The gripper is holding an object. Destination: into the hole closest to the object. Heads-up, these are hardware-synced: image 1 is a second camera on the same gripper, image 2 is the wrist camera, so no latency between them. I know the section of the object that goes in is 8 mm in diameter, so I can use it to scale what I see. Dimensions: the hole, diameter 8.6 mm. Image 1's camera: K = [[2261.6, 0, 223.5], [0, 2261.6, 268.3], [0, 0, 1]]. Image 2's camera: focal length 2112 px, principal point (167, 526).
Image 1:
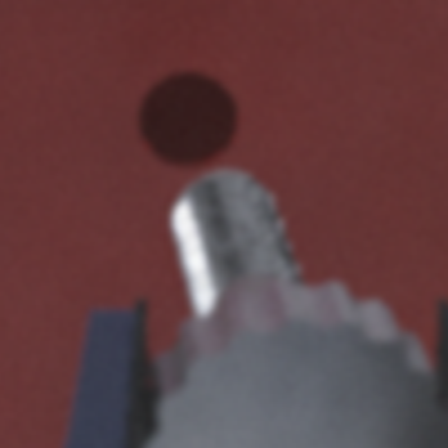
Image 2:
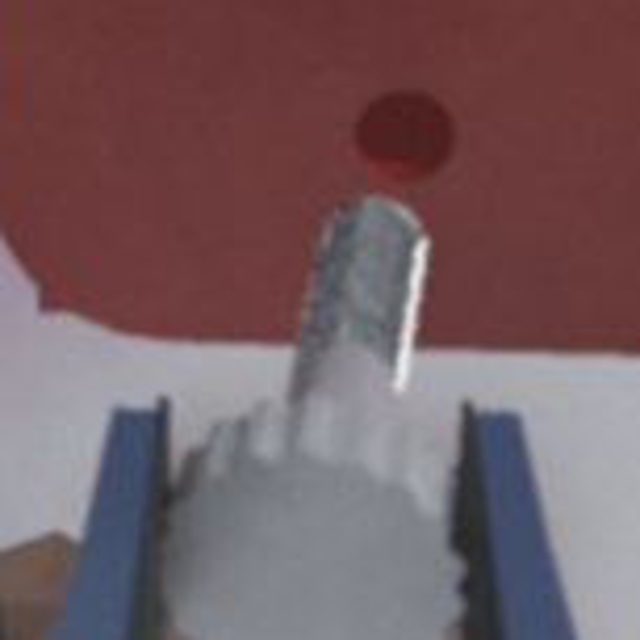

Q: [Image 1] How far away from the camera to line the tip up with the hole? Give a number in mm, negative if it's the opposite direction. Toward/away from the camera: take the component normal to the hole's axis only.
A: -2

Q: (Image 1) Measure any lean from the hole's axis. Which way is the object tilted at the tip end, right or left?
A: Left

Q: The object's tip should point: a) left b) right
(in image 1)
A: b

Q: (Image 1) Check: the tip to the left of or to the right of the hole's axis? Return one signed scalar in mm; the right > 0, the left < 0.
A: 2

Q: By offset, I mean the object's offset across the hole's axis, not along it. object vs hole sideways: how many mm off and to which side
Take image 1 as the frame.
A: 2 mm, right
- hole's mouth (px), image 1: (188, 120)
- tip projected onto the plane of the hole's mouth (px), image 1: (215, 140)
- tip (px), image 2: (372, 241)
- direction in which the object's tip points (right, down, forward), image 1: [-0.11, -0.38, 0.92]
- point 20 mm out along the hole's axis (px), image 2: (401, 267)
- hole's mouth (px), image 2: (404, 136)
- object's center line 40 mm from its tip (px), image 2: (309, 570)
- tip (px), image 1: (224, 216)
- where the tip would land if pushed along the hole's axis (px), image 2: (377, 116)

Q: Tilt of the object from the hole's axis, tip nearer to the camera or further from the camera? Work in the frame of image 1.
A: nearer

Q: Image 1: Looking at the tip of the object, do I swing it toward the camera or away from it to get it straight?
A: Away
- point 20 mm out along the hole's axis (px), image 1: (195, 198)

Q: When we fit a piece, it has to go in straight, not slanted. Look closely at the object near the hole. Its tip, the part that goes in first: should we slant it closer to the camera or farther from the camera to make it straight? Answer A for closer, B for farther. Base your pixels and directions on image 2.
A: A

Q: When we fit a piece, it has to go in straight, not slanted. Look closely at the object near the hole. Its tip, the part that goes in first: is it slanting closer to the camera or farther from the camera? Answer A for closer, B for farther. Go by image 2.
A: B
